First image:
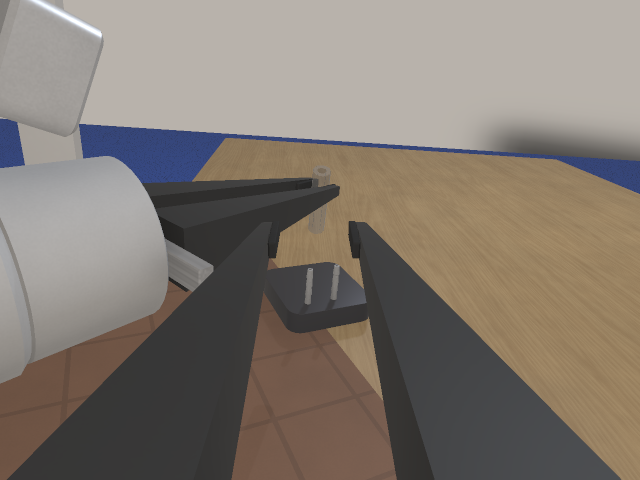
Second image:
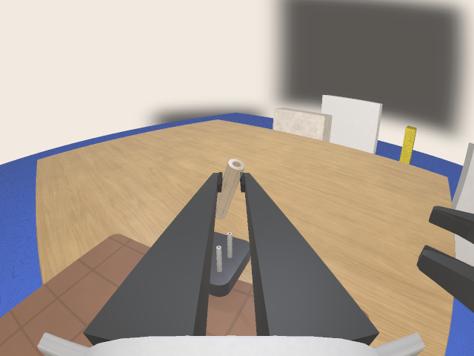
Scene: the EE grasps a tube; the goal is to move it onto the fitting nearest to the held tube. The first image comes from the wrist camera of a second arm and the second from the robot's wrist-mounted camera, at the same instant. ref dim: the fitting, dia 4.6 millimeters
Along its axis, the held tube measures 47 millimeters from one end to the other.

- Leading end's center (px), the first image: (316, 228)
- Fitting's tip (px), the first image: (310, 269)
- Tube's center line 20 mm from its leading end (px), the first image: (318, 205)
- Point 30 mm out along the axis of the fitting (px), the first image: (313, 228)
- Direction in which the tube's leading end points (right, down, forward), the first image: [-0.07, 0.70, 0.71]
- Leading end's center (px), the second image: (218, 214)
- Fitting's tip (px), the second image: (218, 247)
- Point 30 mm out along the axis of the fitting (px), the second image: (217, 215)
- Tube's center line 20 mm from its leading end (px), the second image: (225, 195)
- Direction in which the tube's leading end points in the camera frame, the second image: [-0.26, 0.72, 0.64]
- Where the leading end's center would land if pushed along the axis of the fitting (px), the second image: (219, 245)
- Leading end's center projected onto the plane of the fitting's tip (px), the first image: (312, 269)

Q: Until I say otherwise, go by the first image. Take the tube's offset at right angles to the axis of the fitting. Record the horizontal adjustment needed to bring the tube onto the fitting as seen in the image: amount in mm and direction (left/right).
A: 2 mm left

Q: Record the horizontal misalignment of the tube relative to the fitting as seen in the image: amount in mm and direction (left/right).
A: 2 mm right

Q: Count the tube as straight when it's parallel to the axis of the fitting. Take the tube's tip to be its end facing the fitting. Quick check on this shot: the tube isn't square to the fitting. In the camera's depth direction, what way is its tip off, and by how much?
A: Away from the camera, 23°

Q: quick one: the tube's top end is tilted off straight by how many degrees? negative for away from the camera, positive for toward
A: +23°

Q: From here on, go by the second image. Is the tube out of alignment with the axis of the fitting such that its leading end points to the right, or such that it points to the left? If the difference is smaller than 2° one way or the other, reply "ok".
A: Left

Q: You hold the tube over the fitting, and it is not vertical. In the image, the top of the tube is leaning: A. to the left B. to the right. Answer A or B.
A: B
